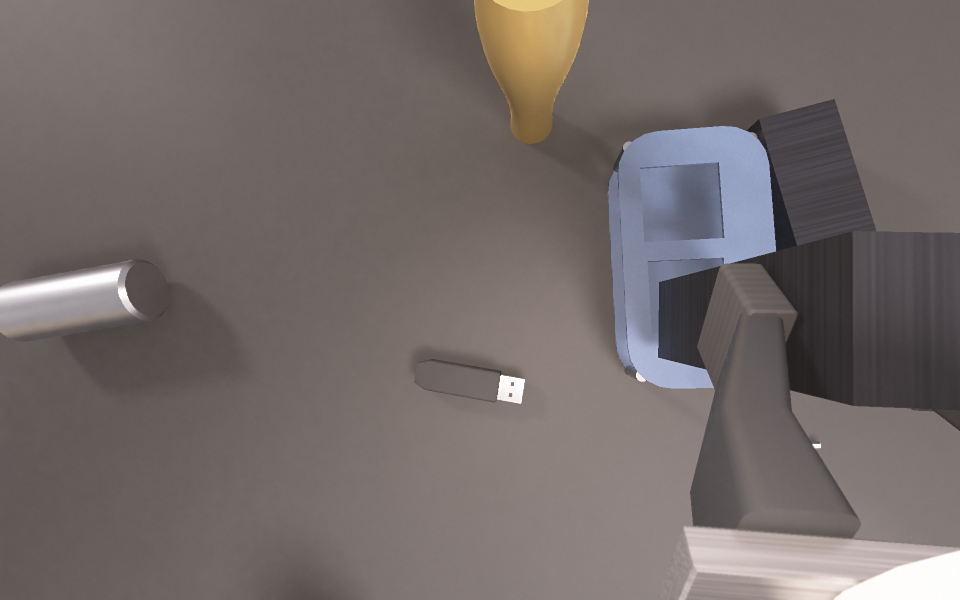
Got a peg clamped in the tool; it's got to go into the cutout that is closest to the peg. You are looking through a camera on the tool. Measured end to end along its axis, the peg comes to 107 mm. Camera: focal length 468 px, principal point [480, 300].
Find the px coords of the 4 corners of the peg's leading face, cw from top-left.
[659, 282], [737, 283], [736, 360], [658, 357]

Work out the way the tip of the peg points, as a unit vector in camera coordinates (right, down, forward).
[0.07, 0.05, 1.00]

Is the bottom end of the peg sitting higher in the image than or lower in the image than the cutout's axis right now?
lower

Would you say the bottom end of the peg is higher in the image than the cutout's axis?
no

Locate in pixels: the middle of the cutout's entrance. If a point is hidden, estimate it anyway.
[687, 295]

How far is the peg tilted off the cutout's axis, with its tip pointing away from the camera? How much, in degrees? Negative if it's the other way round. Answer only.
-2

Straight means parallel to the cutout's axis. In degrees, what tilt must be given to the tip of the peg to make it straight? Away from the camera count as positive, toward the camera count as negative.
+2°

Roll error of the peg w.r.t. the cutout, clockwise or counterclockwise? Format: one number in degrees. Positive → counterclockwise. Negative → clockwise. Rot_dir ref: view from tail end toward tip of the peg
-4

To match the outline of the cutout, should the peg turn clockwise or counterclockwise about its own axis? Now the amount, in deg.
counterclockwise, 4°

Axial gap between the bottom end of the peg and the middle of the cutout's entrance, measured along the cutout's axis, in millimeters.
7.2 mm

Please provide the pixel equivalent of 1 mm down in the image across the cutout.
2.4

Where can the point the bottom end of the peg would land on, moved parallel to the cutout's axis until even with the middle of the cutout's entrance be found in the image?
[691, 321]

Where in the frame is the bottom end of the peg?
[697, 320]

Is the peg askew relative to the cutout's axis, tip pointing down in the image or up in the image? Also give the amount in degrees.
up, 2°

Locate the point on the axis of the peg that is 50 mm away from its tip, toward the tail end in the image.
[765, 320]
